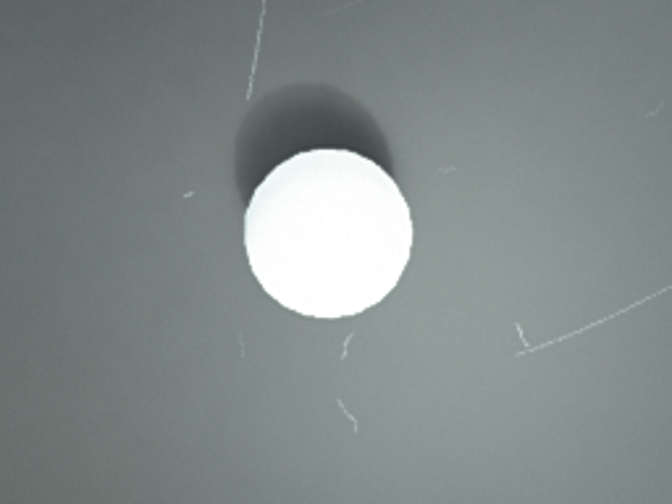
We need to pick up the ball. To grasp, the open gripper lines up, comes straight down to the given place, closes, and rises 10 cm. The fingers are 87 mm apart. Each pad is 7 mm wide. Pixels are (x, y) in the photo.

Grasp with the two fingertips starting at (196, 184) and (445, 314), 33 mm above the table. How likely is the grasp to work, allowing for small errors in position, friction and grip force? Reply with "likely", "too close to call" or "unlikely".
too close to call
